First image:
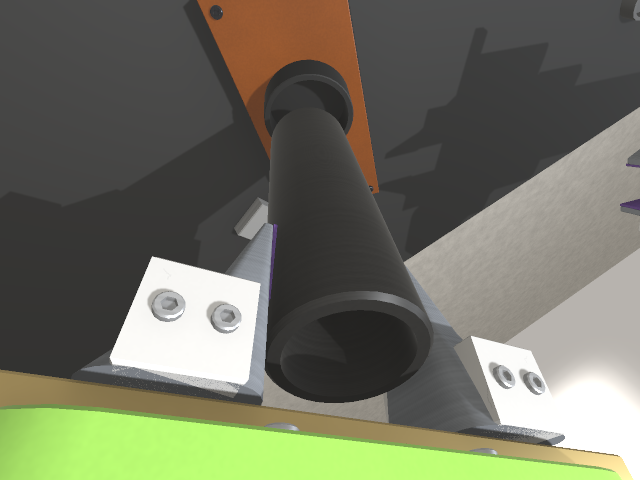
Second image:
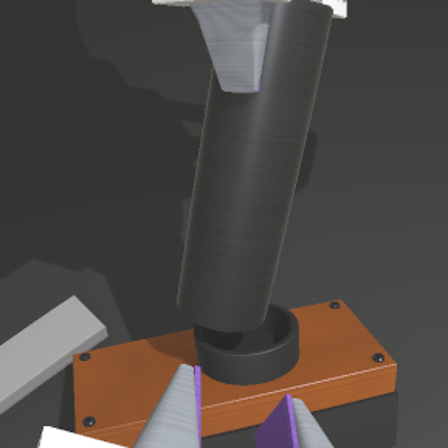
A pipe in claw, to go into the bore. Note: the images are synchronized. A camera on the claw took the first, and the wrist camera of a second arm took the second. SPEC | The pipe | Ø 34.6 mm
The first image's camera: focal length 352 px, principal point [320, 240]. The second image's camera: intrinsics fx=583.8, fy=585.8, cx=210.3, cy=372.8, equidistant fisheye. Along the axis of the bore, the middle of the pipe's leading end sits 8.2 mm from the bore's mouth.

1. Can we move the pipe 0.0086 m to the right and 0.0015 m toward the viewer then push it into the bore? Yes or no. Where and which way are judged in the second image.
No. Swing the pipe's back end 14.9° to the left, pivoting on its tip. Then make that move, and push it straight in.
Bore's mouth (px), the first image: [309, 118]
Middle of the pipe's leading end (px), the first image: [308, 145]
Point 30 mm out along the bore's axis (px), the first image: [314, 159]
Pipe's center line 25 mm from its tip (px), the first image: [312, 168]
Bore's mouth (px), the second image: [245, 325]
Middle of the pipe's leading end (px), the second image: [221, 307]
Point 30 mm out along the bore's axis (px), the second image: [239, 254]
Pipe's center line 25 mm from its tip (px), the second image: [232, 248]
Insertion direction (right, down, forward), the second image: [0.11, 0.81, 0.57]
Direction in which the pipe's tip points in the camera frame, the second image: [-0.15, 0.80, 0.58]
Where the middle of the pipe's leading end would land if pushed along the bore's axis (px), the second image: [223, 325]
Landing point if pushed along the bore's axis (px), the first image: [307, 135]
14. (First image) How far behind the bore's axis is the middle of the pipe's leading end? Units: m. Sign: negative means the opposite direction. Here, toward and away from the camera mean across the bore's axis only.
0.0086
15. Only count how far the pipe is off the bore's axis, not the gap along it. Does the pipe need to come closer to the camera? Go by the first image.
Yes.
